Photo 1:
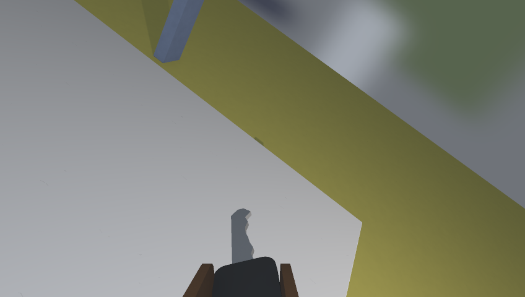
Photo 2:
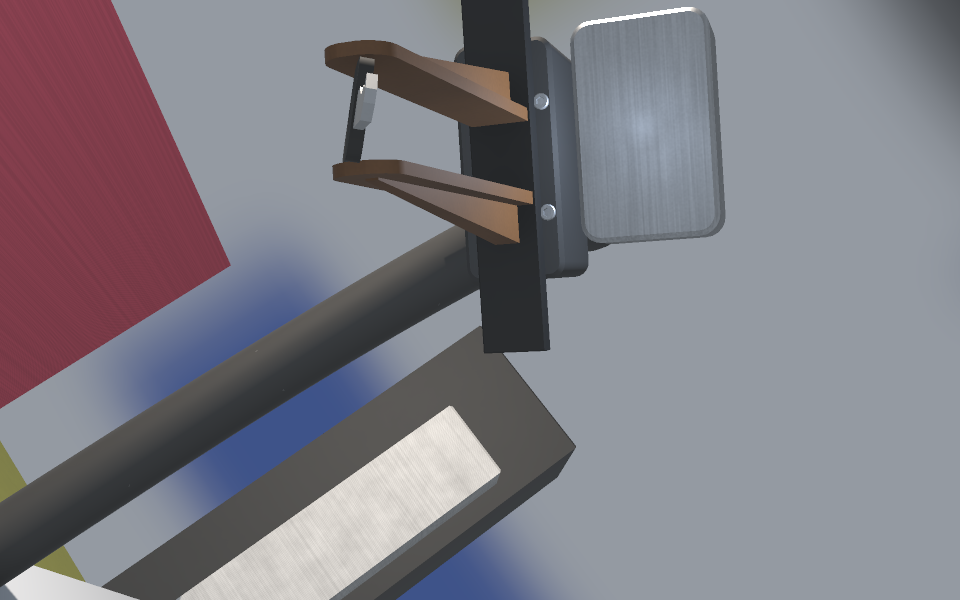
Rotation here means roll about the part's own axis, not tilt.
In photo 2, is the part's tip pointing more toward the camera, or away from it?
toward
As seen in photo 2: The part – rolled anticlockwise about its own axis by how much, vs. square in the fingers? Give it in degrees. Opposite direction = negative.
-12
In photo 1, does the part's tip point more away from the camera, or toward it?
away
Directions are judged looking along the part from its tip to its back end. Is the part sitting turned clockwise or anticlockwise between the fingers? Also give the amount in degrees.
12° clockwise
